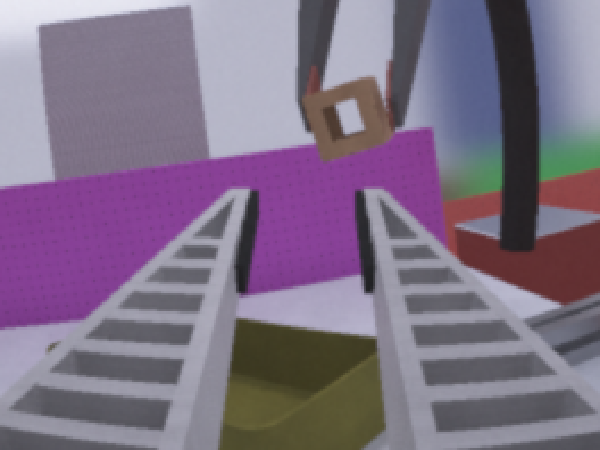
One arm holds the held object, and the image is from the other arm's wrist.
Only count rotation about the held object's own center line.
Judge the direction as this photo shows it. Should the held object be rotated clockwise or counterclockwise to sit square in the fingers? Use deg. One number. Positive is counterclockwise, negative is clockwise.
-15

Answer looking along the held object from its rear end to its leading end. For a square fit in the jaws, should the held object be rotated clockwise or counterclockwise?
Counterclockwise
